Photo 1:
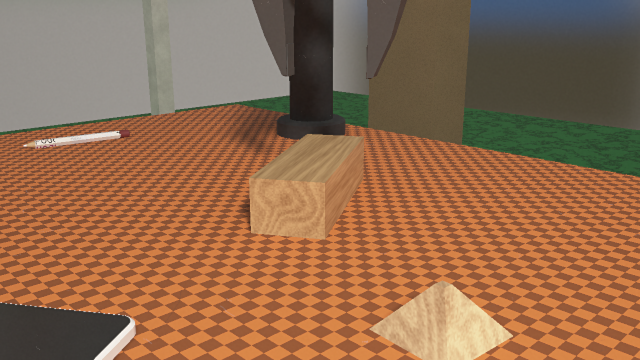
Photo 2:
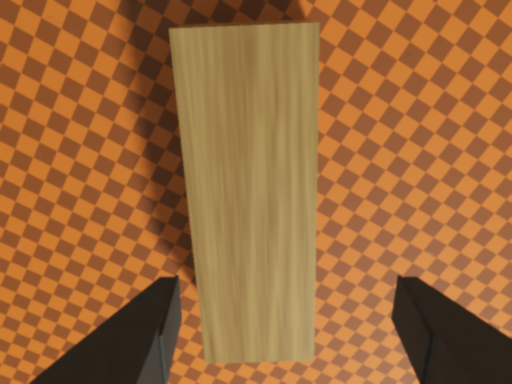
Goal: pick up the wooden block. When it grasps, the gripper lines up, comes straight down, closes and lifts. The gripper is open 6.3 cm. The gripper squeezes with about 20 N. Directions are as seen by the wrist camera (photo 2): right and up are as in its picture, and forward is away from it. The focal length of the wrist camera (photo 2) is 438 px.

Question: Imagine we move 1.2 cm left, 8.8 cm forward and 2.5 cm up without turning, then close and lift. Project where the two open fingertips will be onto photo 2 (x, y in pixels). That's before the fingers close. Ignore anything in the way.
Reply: (187, 204) and (314, 204)

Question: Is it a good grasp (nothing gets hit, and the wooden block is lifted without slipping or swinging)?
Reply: Yes
